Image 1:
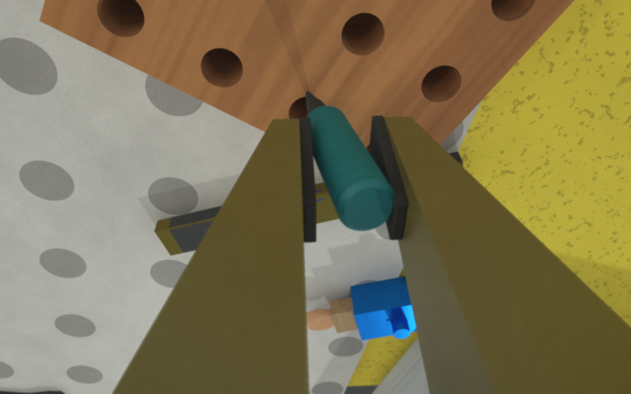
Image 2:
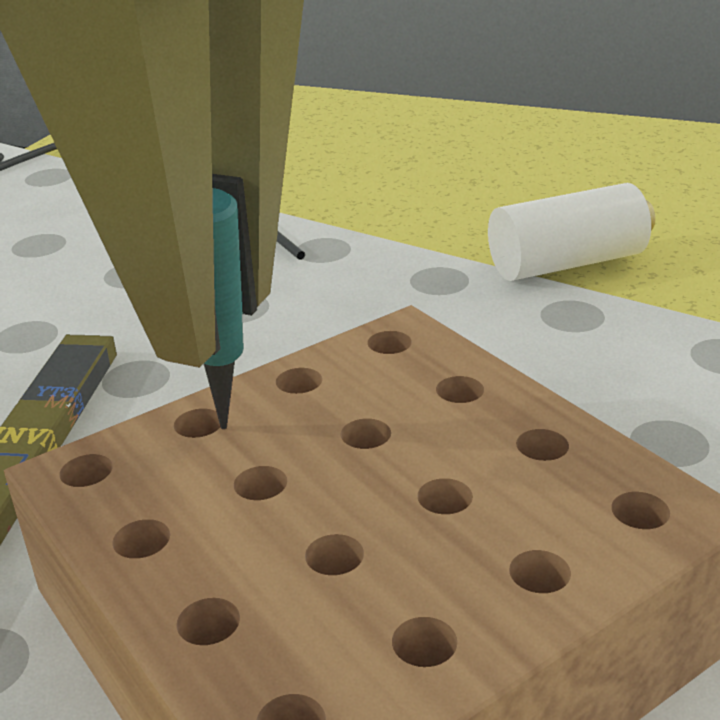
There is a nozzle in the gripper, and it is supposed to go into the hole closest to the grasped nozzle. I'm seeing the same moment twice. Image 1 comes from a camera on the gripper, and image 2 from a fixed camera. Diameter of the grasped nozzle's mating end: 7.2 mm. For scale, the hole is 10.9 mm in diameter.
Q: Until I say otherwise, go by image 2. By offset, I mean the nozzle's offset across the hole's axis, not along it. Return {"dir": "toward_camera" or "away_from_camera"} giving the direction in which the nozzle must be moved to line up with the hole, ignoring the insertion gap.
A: {"dir": "away_from_camera"}

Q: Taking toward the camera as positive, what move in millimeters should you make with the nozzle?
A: -3.5 mm

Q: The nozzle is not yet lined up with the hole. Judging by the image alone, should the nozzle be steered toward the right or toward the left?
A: Toward the left

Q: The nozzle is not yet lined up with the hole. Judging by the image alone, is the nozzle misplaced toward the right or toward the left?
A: Toward the right

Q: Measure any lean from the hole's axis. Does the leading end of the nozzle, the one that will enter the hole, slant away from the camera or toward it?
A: away

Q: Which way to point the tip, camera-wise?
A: Toward the camera.

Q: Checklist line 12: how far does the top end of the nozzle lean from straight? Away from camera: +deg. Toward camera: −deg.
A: -12°

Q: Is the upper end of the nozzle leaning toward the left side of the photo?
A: No

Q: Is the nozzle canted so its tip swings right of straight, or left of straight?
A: Left

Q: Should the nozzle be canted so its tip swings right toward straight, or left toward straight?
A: Right
